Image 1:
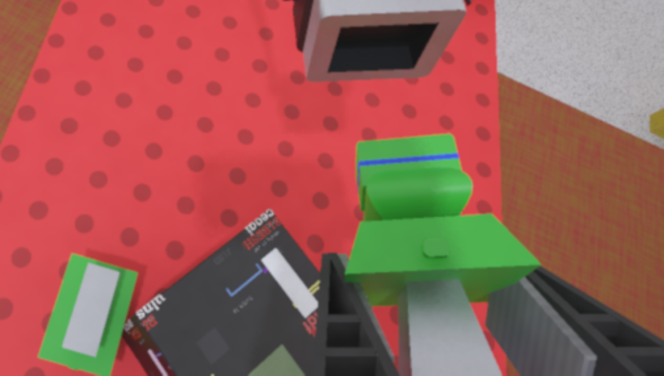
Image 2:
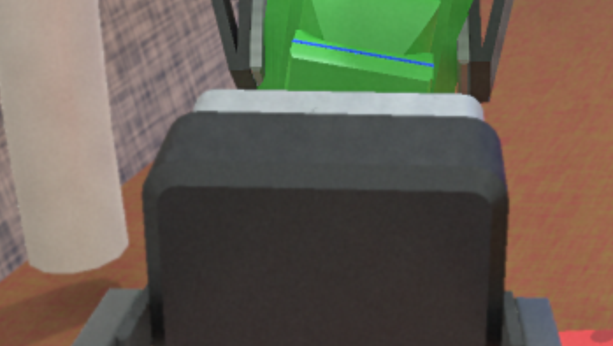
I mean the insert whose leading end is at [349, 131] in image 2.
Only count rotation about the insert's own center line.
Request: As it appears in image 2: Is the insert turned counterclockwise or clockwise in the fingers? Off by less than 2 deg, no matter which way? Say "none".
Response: clockwise

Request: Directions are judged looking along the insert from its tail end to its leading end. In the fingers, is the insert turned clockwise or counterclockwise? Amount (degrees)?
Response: 13 deg counterclockwise

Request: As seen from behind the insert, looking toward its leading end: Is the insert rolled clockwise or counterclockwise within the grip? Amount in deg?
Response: 13 deg counterclockwise

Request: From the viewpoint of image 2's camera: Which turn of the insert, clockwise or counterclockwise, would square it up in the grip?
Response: counterclockwise
